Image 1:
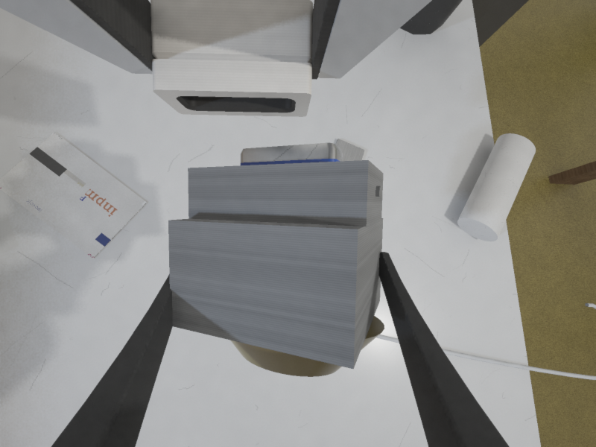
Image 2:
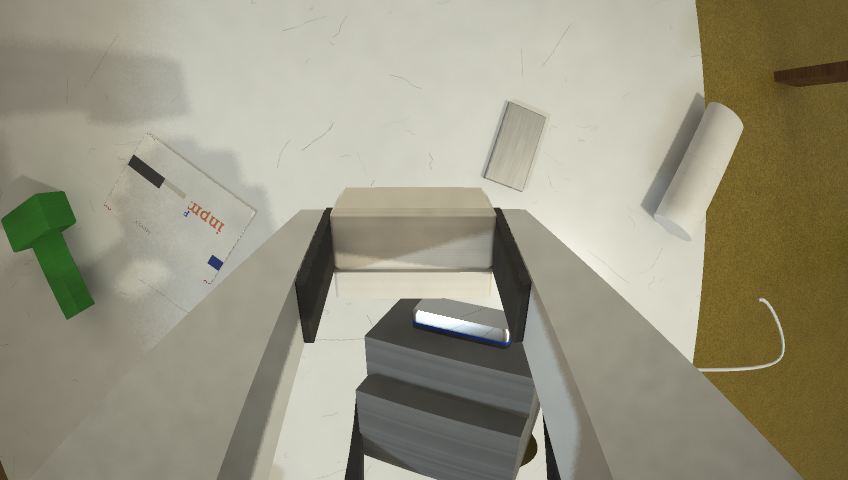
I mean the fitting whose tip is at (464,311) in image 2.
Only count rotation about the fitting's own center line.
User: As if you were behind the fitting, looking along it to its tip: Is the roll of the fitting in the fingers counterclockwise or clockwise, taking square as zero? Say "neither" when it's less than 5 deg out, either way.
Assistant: counterclockwise

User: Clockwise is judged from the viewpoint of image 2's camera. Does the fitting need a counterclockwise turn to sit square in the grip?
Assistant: yes
